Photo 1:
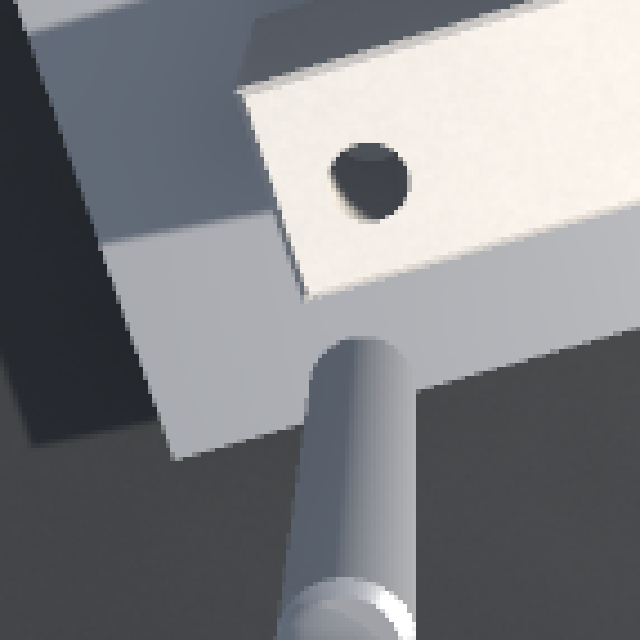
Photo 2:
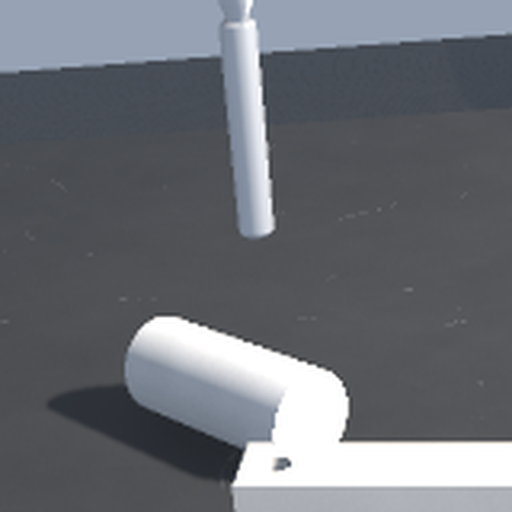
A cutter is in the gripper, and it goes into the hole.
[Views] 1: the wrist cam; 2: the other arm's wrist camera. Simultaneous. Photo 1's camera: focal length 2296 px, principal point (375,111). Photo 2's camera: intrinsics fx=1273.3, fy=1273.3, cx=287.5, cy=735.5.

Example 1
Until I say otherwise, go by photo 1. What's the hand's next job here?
It's lined up and straight, so slide it straight in.
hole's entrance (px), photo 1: (368,182)
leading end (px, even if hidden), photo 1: (363,384)
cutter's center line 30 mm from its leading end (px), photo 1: (349,590)
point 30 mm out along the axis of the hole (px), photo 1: (364,291)
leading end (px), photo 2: (257,233)
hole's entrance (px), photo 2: (276,464)
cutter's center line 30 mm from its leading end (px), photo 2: (240,61)
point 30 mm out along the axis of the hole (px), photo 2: (264,329)
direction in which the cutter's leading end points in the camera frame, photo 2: [0.08, 0.78, 0.63]
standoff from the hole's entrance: 48.9 mm
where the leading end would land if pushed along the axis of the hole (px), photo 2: (276,464)
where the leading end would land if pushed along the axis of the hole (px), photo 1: (369,182)
